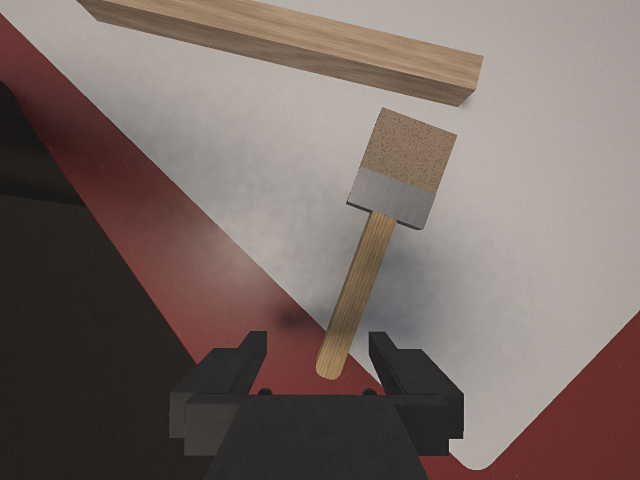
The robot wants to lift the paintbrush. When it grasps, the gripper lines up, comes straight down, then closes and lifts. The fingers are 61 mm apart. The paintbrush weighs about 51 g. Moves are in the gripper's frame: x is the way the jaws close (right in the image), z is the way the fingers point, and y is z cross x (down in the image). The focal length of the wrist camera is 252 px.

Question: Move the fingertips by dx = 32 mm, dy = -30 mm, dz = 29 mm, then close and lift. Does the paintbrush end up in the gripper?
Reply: Yes

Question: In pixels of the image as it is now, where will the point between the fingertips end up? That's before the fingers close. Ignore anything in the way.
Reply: (362, 284)

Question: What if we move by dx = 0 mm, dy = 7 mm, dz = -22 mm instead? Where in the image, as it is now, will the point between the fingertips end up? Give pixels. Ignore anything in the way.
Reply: (317, 374)

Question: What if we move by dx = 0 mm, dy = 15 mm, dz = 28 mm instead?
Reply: (317, 347)
